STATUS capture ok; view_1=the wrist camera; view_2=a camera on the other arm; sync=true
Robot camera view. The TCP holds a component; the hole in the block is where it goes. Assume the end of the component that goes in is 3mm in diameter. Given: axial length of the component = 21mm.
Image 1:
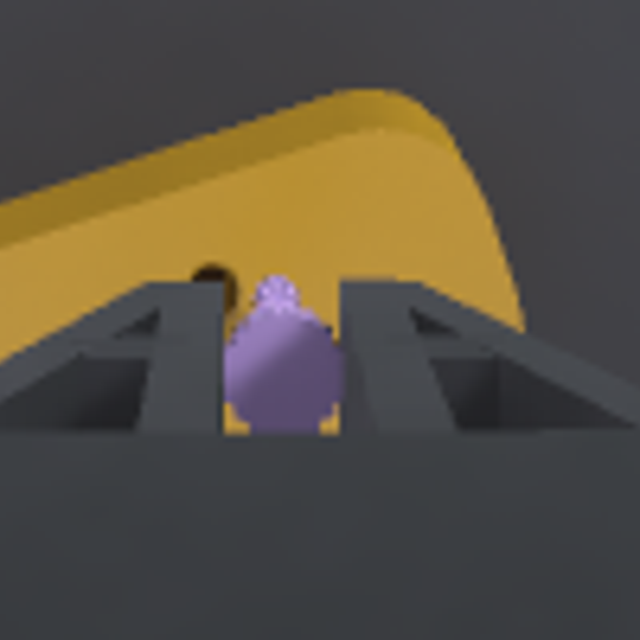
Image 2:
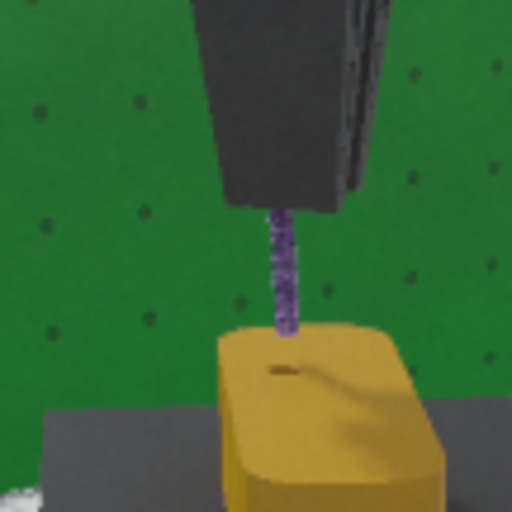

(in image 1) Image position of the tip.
(276, 297)

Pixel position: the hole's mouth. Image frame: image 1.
(212, 294)

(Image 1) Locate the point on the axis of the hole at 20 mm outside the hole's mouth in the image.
(208, 380)

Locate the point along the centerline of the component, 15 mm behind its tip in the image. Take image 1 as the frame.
(281, 350)

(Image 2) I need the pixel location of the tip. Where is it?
(288, 333)

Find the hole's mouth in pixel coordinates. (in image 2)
(284, 370)

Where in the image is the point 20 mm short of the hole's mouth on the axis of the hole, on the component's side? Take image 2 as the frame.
(282, 202)

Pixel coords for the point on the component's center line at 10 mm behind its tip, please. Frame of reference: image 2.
(283, 251)

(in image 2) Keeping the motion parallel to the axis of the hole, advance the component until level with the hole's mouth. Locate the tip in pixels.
(288, 359)

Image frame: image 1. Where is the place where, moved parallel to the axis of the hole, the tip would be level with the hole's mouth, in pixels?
(275, 285)

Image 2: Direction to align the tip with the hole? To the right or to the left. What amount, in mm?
0.4 mm left

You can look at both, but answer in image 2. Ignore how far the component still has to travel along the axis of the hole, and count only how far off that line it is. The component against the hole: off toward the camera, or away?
away

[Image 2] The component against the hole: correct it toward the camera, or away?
toward the camera

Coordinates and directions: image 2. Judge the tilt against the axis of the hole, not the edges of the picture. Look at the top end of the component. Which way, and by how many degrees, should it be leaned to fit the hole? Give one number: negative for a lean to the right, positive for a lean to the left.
-3°

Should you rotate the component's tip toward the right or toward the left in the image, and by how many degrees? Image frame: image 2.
Toward the left, 3°
